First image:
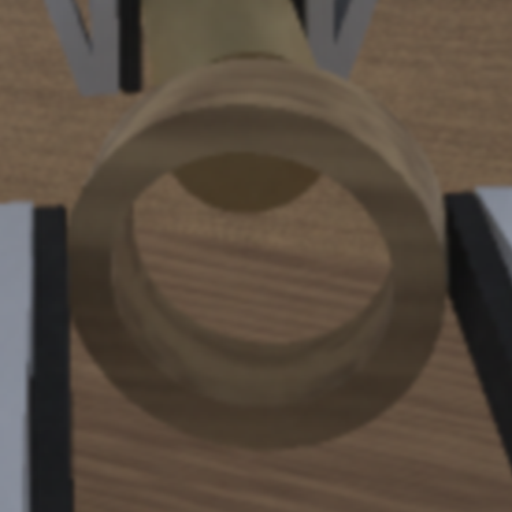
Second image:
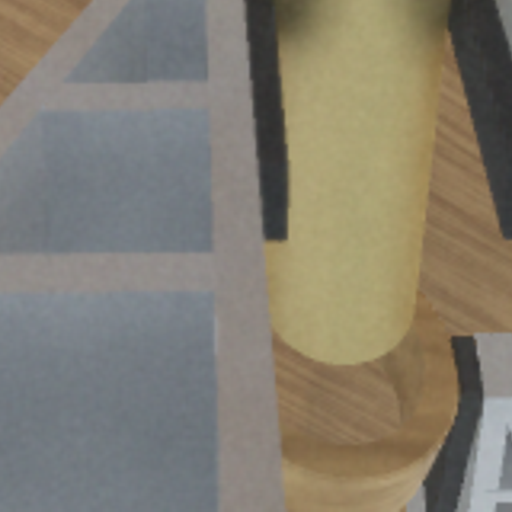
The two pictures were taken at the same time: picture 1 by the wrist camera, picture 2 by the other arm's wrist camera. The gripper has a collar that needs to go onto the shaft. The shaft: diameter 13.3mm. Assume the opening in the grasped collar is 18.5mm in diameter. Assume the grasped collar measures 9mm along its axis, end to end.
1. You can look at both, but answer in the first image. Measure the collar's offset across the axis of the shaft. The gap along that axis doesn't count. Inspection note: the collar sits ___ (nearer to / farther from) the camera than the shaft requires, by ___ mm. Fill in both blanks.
Farther from, 2.0 mm

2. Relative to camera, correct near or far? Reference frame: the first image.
Near

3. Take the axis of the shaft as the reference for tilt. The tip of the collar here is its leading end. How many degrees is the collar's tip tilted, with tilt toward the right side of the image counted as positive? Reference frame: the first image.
12°

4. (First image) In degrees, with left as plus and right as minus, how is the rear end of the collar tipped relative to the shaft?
+12°
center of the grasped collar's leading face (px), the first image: (263,225)
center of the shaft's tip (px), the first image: (249,133)
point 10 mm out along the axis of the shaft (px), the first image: (264,189)
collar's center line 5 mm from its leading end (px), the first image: (255,257)
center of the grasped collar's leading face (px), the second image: (329,349)
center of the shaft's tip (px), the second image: (338,295)
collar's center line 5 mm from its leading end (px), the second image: (316,379)
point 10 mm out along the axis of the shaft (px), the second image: (334,361)
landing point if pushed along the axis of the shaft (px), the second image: (334,274)
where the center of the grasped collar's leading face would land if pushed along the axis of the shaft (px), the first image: (246,160)
